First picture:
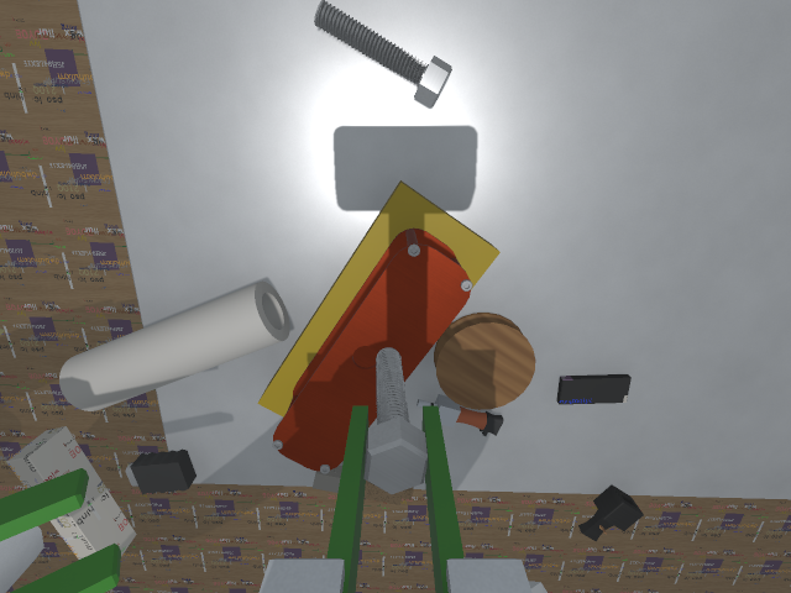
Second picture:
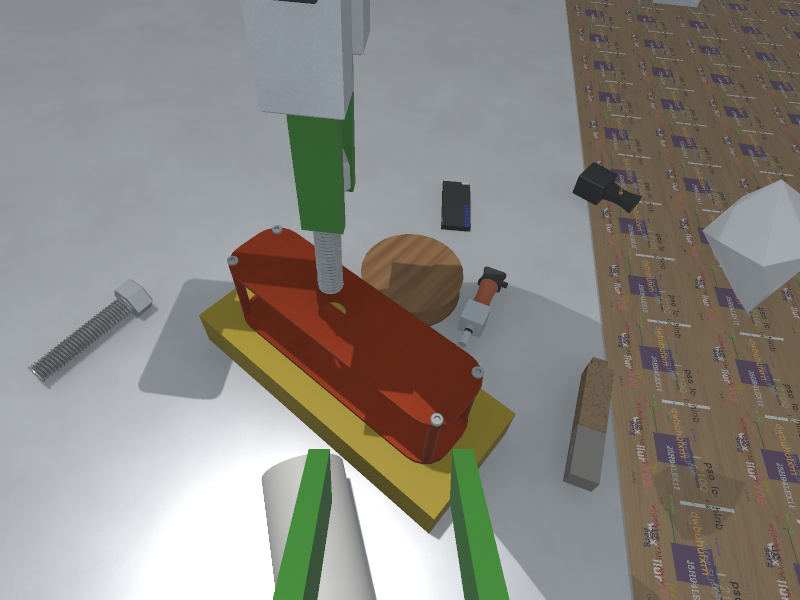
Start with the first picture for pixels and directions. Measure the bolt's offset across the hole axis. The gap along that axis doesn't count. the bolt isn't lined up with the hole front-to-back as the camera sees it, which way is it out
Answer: forward, toward the camera

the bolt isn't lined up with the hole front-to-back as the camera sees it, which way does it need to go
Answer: back, away from the camera

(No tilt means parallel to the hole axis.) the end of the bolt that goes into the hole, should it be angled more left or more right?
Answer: right

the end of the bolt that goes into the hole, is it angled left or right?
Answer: left

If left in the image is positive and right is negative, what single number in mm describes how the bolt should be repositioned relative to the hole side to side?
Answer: +10.9 mm

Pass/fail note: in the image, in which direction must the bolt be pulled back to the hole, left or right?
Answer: Left
